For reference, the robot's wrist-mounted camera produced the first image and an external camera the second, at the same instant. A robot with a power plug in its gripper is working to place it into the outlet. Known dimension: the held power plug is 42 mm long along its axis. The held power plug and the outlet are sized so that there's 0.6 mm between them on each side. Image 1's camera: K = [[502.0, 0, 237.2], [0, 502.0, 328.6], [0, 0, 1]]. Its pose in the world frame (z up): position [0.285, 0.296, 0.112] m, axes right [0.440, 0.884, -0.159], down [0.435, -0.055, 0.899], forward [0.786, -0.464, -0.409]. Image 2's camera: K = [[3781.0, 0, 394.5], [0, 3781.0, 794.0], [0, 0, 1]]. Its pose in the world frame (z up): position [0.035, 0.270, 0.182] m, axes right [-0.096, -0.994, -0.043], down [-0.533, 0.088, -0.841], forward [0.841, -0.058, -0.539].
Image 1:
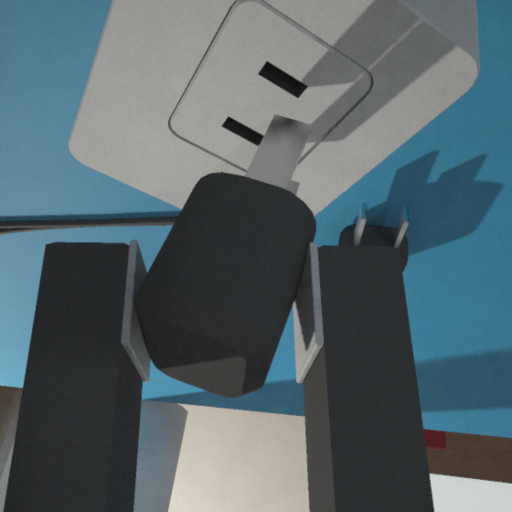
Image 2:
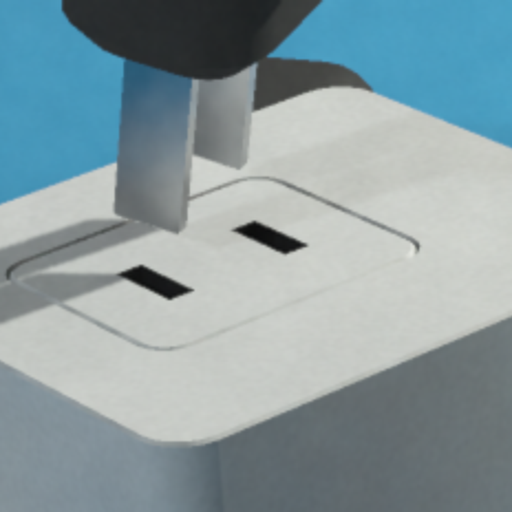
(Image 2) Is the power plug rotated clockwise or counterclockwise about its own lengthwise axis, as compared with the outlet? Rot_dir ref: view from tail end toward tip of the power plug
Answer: counterclockwise
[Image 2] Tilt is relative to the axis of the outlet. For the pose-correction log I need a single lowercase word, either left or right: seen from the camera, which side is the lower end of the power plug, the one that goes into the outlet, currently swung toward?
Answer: left
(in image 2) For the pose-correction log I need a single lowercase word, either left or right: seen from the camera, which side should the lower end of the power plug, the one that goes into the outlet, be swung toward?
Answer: right
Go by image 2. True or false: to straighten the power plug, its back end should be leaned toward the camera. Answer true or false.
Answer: false
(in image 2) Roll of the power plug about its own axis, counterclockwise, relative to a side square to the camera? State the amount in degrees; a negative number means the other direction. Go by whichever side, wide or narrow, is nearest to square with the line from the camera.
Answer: -23
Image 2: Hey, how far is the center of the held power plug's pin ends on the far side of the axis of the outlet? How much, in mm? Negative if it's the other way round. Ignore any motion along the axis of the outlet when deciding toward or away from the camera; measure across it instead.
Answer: 7
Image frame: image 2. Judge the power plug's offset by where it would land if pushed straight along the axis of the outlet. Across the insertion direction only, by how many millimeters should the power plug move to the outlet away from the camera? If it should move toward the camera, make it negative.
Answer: -7 mm
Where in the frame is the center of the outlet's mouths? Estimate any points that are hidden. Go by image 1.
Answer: (262, 107)
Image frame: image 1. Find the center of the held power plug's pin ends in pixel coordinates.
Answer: (288, 152)
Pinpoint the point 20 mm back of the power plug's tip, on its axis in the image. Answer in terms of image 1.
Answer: (249, 239)
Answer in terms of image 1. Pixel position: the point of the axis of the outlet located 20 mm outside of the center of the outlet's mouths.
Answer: (243, 204)
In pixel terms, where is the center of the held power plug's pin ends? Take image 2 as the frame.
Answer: (180, 190)
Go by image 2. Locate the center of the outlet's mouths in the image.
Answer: (213, 259)
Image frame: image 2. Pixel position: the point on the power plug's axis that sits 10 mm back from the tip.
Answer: (189, 90)
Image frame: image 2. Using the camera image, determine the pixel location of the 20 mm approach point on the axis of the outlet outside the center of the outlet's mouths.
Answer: (196, 40)
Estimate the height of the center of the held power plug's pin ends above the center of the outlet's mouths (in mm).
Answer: 3
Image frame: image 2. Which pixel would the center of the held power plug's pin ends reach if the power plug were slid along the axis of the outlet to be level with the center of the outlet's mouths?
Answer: (183, 226)
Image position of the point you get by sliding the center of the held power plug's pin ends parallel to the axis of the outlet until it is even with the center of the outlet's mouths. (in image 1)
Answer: (290, 137)
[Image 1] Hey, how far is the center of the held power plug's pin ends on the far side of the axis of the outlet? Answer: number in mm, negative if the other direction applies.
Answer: 5
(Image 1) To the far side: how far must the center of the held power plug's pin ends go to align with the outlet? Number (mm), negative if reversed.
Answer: -5
